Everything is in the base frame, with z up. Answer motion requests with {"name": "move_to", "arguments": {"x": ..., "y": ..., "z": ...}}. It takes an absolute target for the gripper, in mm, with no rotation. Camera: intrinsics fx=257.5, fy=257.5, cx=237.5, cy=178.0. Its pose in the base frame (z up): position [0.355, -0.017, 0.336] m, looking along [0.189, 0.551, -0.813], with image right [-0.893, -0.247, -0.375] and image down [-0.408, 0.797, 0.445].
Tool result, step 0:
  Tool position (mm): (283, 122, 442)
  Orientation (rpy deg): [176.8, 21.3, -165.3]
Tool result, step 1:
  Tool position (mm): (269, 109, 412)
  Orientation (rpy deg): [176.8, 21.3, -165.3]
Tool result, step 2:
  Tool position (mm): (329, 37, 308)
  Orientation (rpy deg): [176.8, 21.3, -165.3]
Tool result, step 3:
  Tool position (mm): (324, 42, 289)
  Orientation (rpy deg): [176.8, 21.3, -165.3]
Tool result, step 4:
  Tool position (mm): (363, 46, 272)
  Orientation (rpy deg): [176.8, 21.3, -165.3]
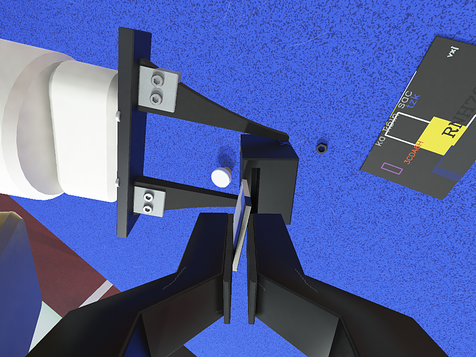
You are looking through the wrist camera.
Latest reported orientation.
[176.8, 21.3, -165.3]
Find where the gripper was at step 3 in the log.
(324, 42, 289)
